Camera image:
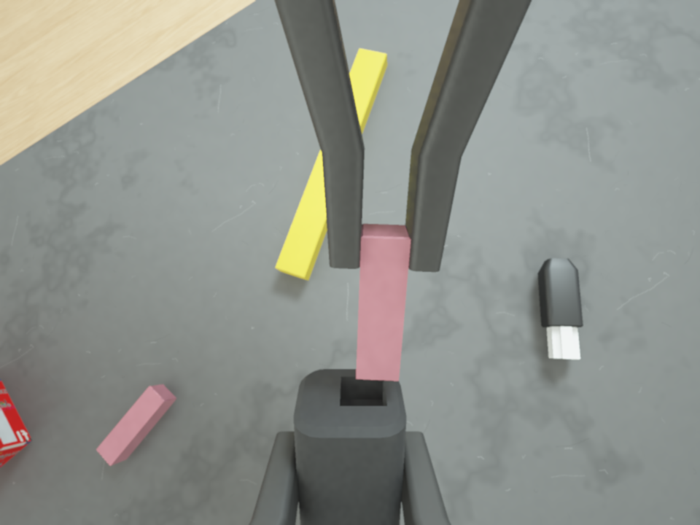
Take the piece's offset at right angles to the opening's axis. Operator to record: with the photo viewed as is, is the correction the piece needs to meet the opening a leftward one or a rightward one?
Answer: Leftward

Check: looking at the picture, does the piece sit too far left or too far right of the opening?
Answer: Too far right

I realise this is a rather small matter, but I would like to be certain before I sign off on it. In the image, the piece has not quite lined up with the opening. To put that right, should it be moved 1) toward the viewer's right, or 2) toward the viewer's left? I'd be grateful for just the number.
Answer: 2
